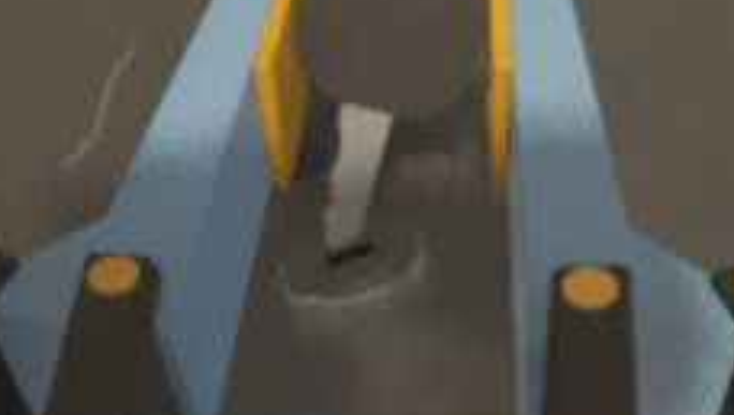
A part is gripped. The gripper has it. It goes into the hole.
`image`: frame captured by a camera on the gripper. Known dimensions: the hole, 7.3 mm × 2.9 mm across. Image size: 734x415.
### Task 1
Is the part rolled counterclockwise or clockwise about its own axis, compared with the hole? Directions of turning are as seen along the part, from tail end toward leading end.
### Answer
clockwise
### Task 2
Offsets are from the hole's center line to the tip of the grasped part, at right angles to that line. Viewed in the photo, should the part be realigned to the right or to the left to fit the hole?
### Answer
Right
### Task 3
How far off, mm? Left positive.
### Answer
1.9 mm
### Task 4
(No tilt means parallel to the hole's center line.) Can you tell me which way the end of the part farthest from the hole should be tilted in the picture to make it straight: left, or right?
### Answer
Left
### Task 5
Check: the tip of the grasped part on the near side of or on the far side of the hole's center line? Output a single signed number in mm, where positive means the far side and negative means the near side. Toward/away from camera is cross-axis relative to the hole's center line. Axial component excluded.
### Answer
-0.9
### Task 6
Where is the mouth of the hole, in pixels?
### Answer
(350, 255)
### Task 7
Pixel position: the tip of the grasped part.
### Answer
(332, 242)
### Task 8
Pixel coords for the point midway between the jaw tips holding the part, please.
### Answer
(394, 43)
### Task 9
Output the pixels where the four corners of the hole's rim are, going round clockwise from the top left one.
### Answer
(324, 258), (371, 242), (376, 251), (329, 268)
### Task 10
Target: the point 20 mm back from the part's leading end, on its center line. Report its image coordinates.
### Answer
(363, 123)
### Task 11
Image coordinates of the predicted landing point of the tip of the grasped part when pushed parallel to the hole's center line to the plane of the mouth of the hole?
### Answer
(338, 261)
